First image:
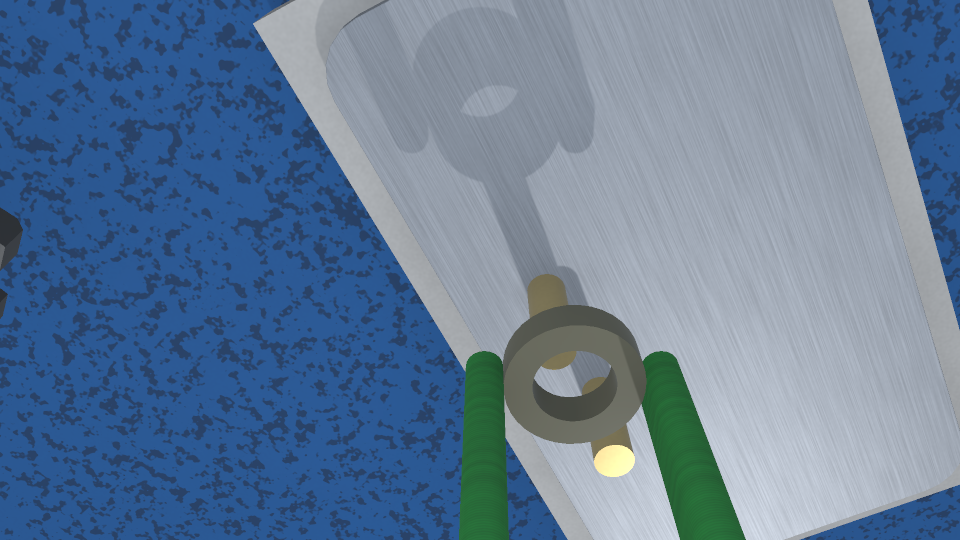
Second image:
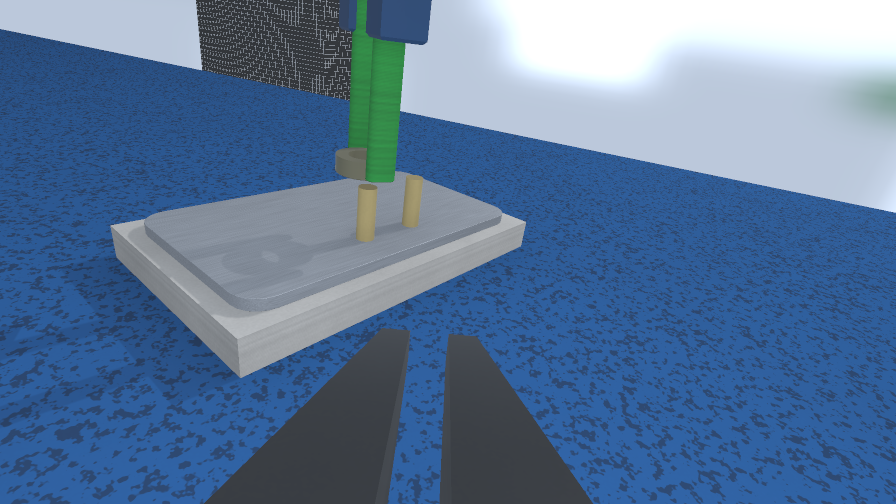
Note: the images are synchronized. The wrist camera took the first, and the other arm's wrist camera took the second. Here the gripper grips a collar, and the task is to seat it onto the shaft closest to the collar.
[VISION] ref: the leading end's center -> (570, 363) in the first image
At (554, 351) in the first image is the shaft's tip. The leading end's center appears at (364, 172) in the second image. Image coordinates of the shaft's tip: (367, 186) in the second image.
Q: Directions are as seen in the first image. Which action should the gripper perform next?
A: Shift the collar 2.2 mm left. Then push it straight on.
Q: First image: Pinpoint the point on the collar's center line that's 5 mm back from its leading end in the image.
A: (574, 381)
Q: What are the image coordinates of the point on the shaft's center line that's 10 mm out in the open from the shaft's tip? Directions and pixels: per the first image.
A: (559, 386)
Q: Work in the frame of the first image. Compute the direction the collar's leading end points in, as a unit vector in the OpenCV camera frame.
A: [0.00, -0.45, 0.89]
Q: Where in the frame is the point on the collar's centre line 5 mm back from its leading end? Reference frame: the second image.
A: (365, 158)
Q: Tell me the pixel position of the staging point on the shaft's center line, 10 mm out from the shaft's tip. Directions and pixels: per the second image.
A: (369, 160)
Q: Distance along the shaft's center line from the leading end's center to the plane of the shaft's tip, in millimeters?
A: 5.0 mm
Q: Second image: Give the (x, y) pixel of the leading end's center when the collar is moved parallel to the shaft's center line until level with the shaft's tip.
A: (364, 185)
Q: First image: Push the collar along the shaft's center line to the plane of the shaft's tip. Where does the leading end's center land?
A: (568, 346)
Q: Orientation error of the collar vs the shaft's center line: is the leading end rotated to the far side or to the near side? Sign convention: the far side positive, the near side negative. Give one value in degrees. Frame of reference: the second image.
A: 0
